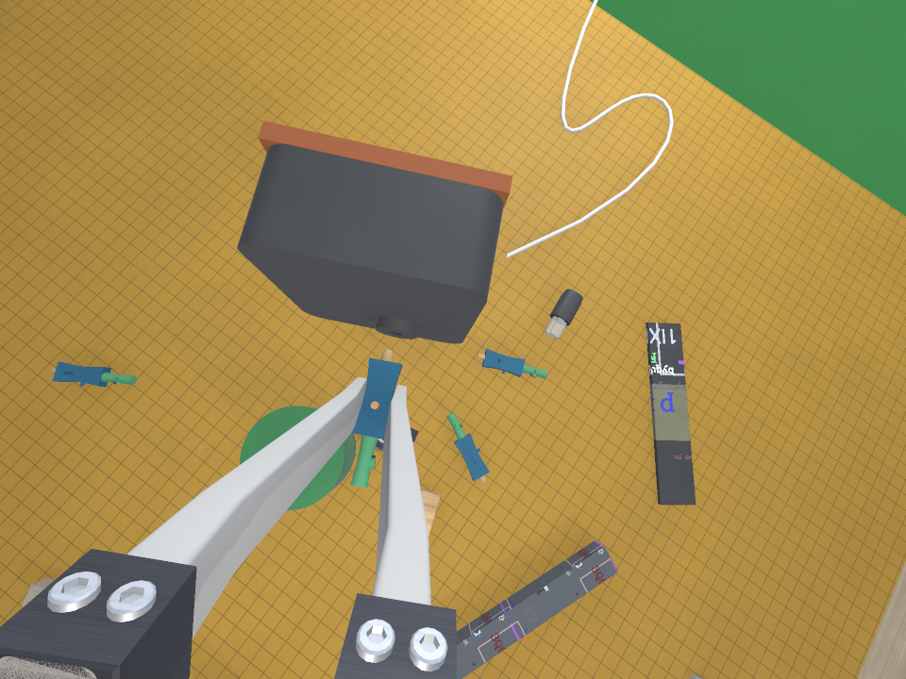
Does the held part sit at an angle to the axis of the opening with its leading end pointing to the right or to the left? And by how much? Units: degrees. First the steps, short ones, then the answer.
Leading end at [388, 349]
50 mm back along its center line: [362, 469]
If it were straight, that would be at [362, 469]
The difference has a component of 0.3 px to the right
At about 2.51 px/mm, that's 0.3 / 2.51 = 0.1 mm
Its back end leans asin(0.1 / 50) = 0° that way
Answer: 0°

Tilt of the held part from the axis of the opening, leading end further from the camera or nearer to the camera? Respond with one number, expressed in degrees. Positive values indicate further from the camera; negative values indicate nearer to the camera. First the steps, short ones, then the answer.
If it were straight, the held part would be seen about 82° from end-on
It's seen about 82° from end-on
Its back end leans 82 - 82 = 0°
Answer: 0

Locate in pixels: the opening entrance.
[396, 333]

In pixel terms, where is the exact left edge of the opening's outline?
[389, 332]

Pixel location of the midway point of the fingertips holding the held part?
[378, 400]

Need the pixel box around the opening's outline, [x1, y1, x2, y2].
[389, 331, 402, 335]

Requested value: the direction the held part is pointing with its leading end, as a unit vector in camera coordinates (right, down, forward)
[0.18, -0.96, 0.20]

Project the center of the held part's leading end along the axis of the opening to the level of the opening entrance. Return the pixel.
[392, 332]
